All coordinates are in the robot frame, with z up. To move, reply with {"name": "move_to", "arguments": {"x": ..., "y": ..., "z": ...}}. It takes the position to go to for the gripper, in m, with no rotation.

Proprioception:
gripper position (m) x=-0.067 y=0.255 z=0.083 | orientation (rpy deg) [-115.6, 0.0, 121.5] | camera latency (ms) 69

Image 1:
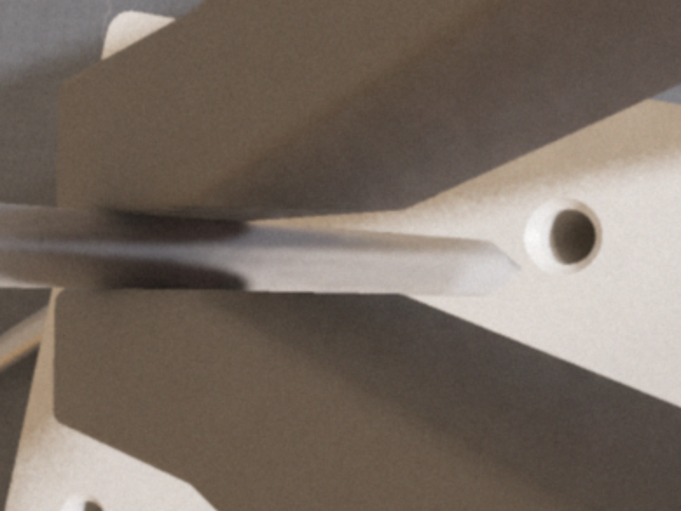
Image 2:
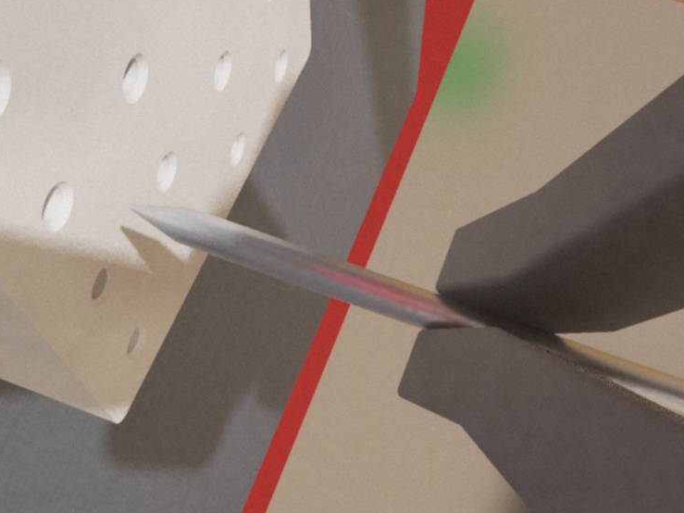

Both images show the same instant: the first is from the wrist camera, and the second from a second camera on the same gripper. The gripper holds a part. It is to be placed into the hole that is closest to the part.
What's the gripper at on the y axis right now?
0.255 m
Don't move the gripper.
{"name": "move_to", "arguments": {"x": -0.067, "y": 0.255, "z": 0.083}}
